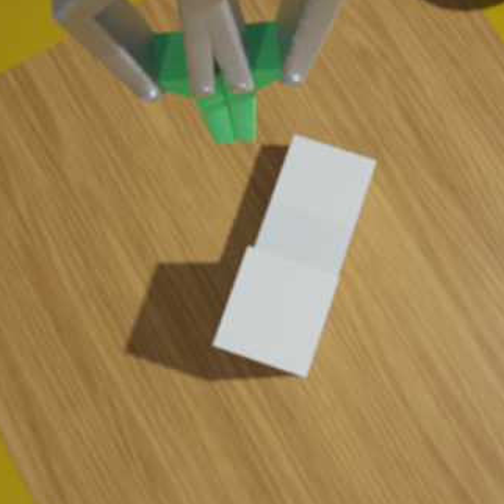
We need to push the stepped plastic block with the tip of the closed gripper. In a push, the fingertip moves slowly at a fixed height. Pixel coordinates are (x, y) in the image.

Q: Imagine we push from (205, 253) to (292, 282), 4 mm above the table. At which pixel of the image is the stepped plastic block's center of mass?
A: (290, 278)

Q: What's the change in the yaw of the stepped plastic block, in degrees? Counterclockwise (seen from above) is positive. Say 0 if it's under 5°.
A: 0
